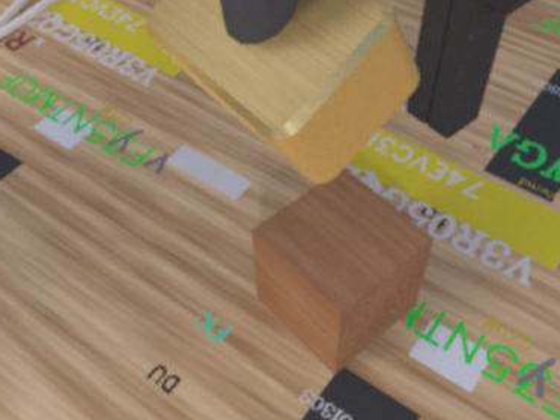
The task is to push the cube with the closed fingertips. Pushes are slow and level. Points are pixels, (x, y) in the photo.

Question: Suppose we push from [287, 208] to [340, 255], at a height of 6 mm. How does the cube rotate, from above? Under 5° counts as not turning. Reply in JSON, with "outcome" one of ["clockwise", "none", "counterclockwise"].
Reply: {"outcome": "clockwise"}
